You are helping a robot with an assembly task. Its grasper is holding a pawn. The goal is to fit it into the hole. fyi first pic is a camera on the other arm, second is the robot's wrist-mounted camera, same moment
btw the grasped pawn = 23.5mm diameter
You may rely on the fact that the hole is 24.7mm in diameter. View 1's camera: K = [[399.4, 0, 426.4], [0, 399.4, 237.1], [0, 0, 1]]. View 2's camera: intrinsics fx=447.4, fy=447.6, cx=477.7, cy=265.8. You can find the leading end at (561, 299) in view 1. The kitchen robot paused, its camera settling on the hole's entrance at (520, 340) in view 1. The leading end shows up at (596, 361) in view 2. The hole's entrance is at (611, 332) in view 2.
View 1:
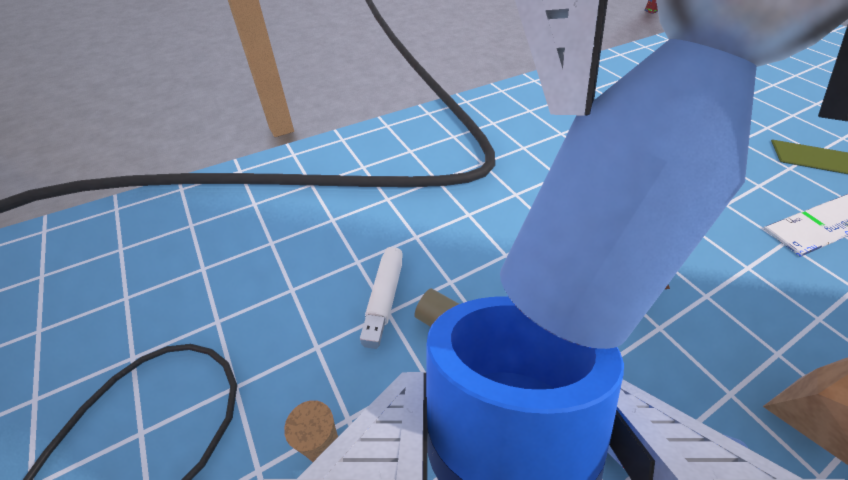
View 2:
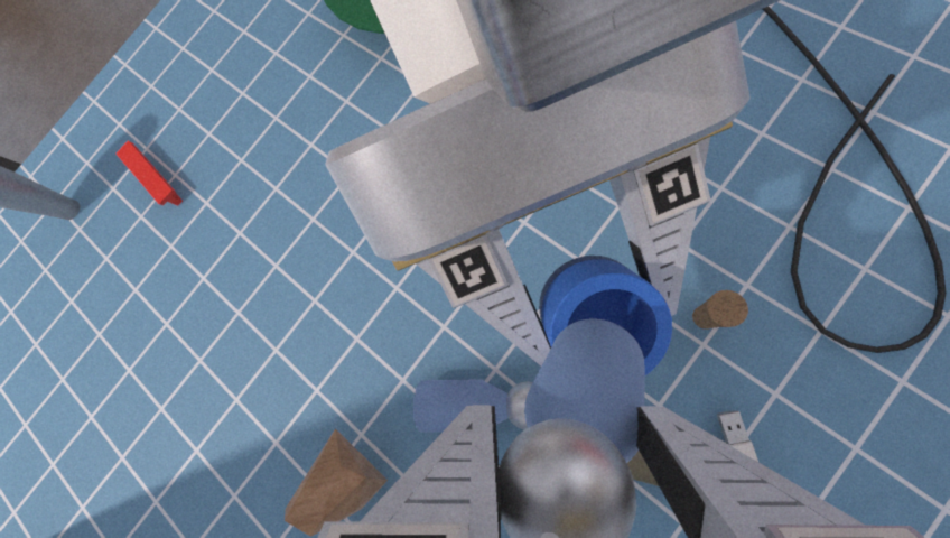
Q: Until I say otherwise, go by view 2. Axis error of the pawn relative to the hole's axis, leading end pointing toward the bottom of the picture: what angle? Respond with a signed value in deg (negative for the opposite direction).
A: 1

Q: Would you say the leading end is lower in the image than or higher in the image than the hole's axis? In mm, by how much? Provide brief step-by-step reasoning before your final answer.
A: Leading end at (596, 361), hole at (611, 332)
Gap along the axis ≈ 6.6 mm
Pushed straight in, it lands at (590, 351)
Its miss has a component of 18.6 px toward the bottom of the picture
Scale that way ≈ 3.45 px/mm
Offset = 18.6 / 3.45 = 5.4 mm
=> lower, 5.4 mm

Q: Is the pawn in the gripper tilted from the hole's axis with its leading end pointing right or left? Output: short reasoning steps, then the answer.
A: Leading end at (596, 361)
50 mm back along its center line: (565, 487)
If it were straight, that would be at (680, 506)
The difference has a component of 110.2 px left
At about 6.52 px/mm, that's 110.2 / 6.52 = 16.9 mm
Its rear end leans asin(16.9 / 50) = 20° that way, so its leading end points right
=> right
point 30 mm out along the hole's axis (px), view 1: (536, 170)
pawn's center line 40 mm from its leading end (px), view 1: (702, 67)
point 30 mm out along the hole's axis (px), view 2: (653, 387)
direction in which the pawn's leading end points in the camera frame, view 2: [0.34, -0.20, 0.92]
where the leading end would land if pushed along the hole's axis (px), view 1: (557, 331)
